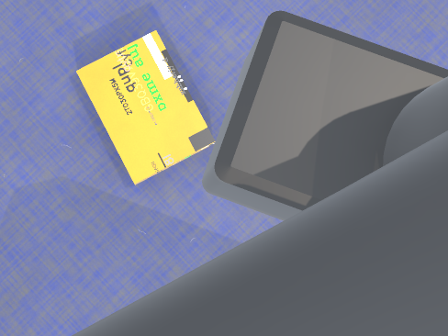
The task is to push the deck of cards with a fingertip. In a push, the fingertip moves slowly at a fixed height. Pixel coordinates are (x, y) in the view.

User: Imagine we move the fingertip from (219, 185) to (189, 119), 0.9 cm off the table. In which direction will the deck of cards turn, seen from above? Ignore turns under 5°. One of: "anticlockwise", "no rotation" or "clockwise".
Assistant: anticlockwise
